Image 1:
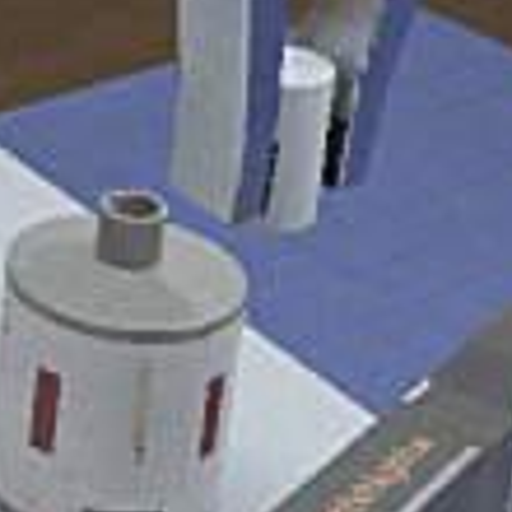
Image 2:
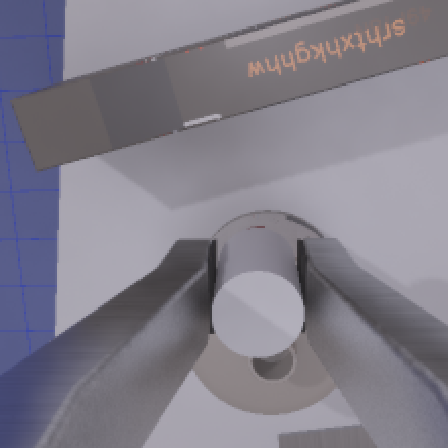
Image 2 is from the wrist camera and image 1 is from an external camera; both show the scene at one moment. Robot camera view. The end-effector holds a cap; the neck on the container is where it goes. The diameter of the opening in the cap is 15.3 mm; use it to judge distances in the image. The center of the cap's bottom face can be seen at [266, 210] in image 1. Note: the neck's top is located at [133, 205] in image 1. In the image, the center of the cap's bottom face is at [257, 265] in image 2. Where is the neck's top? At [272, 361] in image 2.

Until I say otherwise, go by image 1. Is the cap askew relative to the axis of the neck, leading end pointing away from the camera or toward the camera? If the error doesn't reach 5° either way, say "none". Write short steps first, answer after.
If it were straight, the cap would be seen about 64° from end-on
It's seen about 64° from end-on
Its rear end leans 64 - 64 = 0°
Final answer: none

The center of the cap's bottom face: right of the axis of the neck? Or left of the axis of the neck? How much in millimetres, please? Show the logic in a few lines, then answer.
Leading end at [266, 210], neck at [133, 205]
Gap along the axis ≈ 12.2 mm
Pushed straight on, it lands at [259, 265]
Its miss has a component of 132.1 px right
Scale that way ≈ 4.97 px/mm
Offset = 132.1 / 4.97 = 26.6 mm
Final answer: 26.6 mm right

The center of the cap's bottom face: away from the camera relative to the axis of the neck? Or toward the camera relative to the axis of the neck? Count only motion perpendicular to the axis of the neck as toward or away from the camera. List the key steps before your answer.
Image 1: leading end at [266, 210], neck at [133, 205]
Image 2: leading end at [257, 265], neck at [272, 361]
Let g be the gap along the axis, d the offset away from image 1's camera, and s the offset to the right in image 1
s ≈ 26.6 mm
In image 1 it looks 2.6 mm out along the axis: 0.9 g + 0.44 d - 0.01 s = 2.6
In image 2 it looks -2.4 mm across the axis (right is positive): -0.78 d - 0.63 s = -2.4
Solving: g = 12.2 mm, d = -18.4 mm
Final answer: toward

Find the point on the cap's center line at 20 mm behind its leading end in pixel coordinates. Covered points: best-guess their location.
[278, 117]

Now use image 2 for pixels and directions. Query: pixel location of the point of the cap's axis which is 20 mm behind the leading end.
[257, 294]

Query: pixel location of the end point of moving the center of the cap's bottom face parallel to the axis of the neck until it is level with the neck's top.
[256, 249]
